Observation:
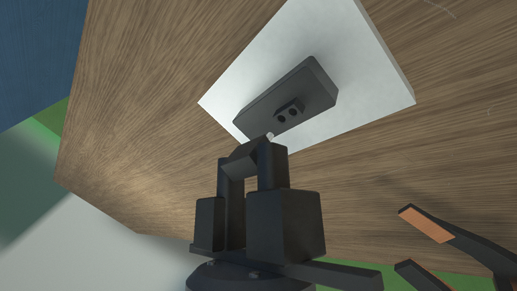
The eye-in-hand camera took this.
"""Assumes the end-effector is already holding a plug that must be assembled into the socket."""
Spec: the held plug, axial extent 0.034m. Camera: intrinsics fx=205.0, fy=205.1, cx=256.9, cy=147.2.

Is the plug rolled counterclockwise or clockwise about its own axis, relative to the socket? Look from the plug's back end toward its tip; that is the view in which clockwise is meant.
clockwise
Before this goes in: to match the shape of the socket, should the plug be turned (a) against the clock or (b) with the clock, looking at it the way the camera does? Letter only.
a
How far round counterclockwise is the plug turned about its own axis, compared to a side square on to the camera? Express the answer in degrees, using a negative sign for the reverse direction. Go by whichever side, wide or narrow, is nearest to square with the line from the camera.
-23.2
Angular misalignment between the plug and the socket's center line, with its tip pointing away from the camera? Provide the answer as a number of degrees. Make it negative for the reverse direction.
+6.8
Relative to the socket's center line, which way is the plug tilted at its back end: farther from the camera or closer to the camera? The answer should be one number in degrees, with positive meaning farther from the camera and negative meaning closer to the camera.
-6.8
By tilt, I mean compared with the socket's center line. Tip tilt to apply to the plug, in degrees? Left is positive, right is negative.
+5.8°
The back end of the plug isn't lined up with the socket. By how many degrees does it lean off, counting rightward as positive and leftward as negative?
-5.8°
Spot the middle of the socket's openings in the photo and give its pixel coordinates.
[286, 116]
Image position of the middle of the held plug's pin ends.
[264, 138]
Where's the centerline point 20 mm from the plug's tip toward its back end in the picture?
[251, 155]
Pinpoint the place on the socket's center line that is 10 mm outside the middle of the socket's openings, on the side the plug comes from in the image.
[282, 123]
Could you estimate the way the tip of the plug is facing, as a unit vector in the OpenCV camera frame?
[0.42, -0.56, 0.71]
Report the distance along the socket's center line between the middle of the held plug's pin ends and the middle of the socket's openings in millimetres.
30.4 mm
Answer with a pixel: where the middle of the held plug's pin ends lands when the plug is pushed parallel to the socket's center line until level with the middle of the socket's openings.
[277, 112]
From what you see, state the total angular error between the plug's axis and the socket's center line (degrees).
8.9
